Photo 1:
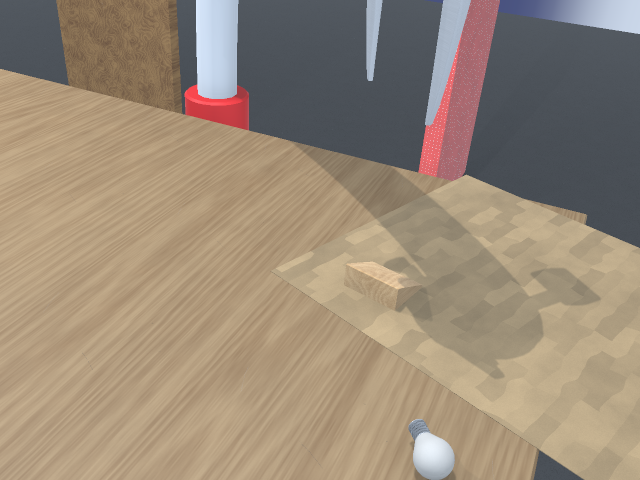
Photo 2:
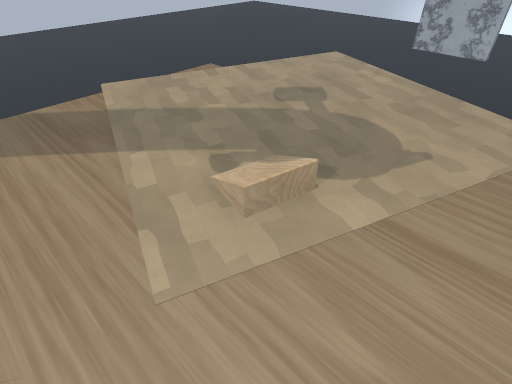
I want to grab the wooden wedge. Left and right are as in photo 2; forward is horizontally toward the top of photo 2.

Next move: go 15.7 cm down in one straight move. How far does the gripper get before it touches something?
All the way
